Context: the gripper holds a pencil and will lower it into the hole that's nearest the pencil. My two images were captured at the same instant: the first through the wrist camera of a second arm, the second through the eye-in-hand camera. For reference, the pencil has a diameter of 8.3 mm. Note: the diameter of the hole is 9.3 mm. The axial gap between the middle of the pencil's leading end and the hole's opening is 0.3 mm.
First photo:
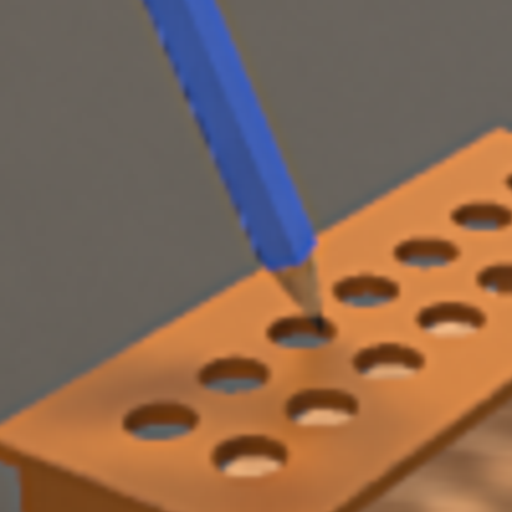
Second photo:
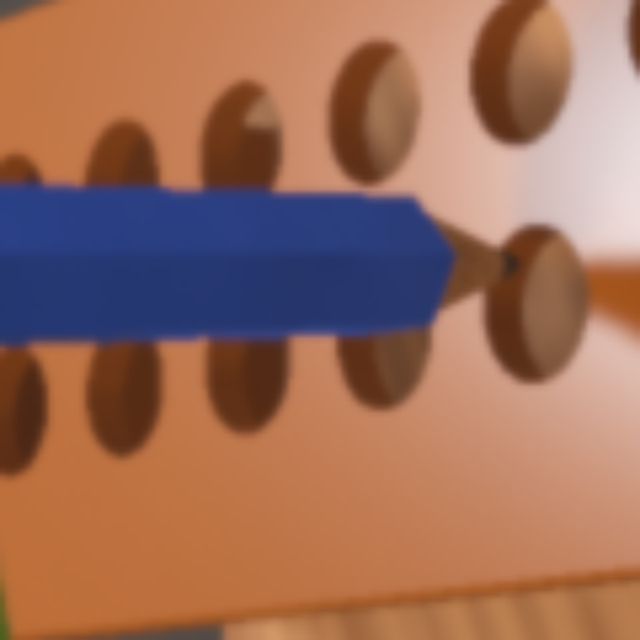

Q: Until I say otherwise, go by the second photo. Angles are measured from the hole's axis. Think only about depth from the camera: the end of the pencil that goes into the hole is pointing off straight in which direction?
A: Away from the camera
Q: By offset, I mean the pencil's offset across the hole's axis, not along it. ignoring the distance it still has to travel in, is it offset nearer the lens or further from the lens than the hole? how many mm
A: further from the lens, 1.7 mm
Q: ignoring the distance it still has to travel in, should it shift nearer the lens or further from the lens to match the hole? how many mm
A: nearer the lens, 1.7 mm
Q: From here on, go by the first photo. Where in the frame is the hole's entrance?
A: [301, 331]
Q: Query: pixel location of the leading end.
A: [322, 330]
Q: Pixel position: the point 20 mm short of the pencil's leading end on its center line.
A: [270, 212]
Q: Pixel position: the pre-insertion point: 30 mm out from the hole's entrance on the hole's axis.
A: [295, 120]
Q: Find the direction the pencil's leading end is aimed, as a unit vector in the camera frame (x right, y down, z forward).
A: [0.30, 0.78, 0.54]
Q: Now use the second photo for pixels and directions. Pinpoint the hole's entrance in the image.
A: [534, 303]
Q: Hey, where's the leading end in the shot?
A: [515, 264]
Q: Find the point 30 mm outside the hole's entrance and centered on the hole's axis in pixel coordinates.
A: [115, 251]
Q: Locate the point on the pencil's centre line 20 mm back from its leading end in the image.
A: [332, 264]
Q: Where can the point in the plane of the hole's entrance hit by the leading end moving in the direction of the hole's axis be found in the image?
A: [518, 264]
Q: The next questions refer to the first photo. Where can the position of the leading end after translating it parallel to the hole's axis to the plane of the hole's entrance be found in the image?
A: [322, 332]
